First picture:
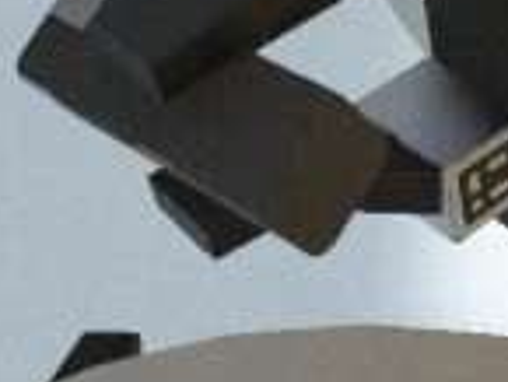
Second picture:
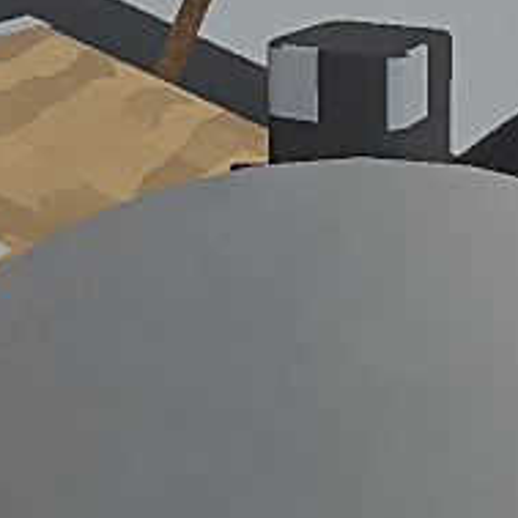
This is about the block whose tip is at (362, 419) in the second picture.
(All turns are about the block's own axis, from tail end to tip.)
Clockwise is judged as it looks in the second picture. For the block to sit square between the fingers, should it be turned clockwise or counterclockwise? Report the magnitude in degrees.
counterclockwise, 27.6°
